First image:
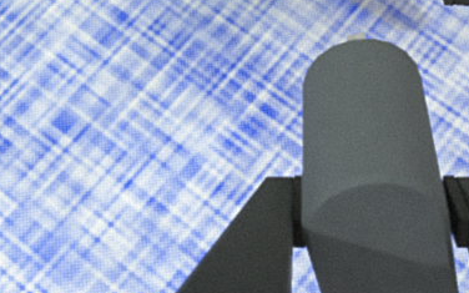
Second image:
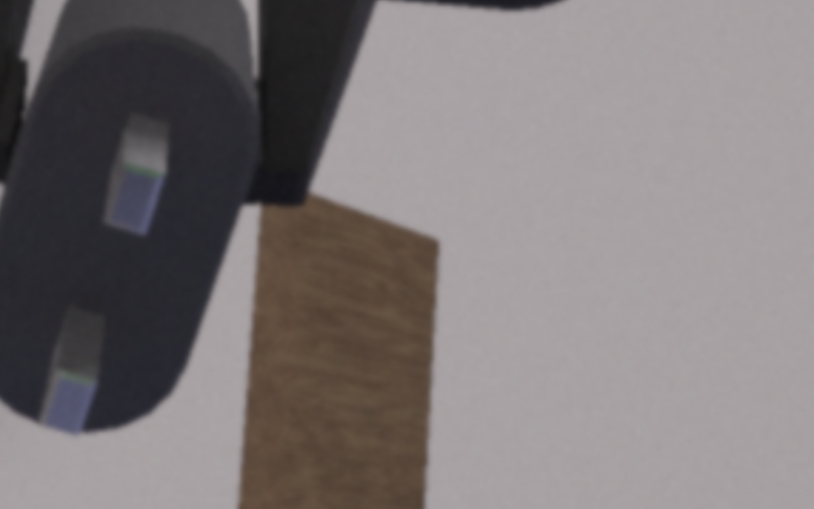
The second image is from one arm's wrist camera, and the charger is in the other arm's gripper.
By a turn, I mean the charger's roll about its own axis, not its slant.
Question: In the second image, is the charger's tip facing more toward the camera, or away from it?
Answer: Toward
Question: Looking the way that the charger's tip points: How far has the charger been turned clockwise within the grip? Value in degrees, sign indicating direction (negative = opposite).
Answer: -13
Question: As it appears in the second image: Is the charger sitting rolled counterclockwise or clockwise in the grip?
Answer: Clockwise
